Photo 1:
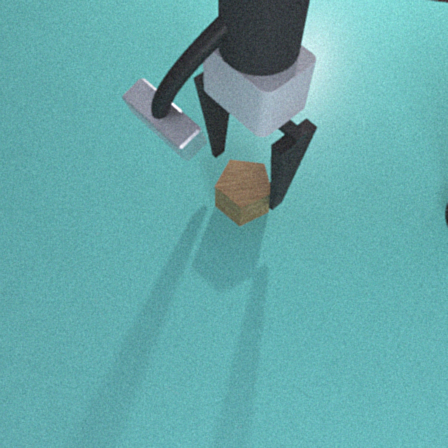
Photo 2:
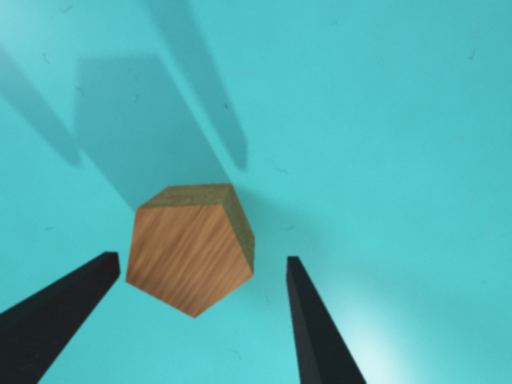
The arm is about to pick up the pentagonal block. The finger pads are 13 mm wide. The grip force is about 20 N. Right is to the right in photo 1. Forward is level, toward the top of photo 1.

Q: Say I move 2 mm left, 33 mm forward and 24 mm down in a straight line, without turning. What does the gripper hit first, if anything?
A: The pentagonal block
